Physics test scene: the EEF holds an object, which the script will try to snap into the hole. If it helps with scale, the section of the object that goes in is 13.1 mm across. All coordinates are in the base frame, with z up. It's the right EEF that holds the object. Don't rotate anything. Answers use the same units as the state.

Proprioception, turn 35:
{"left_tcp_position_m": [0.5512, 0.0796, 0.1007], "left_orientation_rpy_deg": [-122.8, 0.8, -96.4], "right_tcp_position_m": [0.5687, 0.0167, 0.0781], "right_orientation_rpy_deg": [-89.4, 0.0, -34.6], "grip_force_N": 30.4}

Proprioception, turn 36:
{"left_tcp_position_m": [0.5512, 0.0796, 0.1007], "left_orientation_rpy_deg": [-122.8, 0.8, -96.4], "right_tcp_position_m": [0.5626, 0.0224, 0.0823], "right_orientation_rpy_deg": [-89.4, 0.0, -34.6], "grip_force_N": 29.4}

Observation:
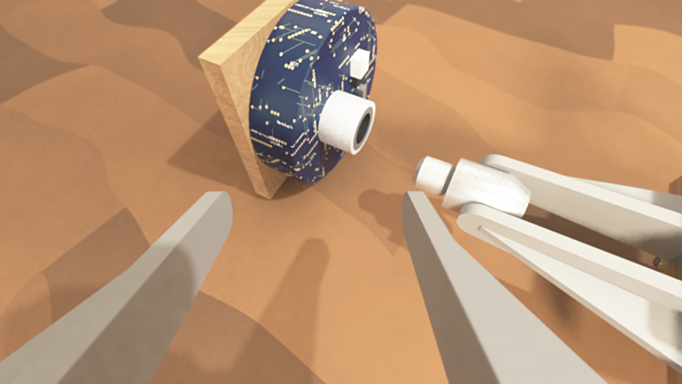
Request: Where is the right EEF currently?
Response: [0.5626, 0.0224, 0.0823]

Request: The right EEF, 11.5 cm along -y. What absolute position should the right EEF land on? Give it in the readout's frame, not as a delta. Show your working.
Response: Now at [0.5626, 0.0224, 0.0823]
Move by [0.0000, -0.1150, 0.0000]
x: 0.5626 + 0.0000 = 0.5626
y: 0.0224 - 0.1150 = -0.0926
z: 0.0823 + 0.0000 = 0.0823
=> [0.5626, -0.0926, 0.0823]
